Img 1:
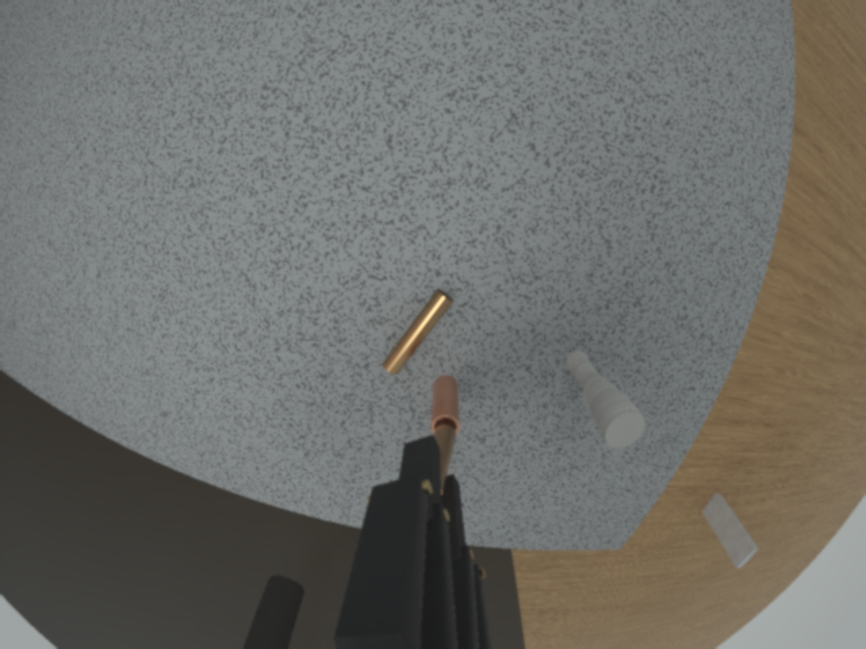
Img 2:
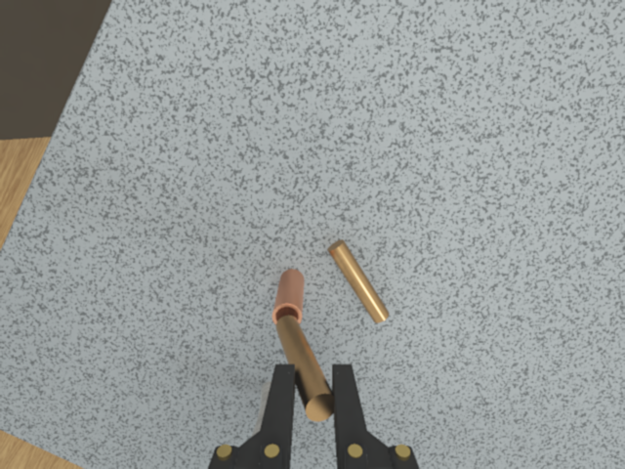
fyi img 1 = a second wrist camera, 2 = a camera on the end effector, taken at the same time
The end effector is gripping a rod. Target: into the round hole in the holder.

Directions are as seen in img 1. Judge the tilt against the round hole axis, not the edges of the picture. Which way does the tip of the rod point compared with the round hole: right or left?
Right
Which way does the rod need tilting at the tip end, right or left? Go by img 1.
Left
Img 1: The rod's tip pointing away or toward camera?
away
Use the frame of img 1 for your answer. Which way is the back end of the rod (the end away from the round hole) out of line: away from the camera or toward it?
Toward it
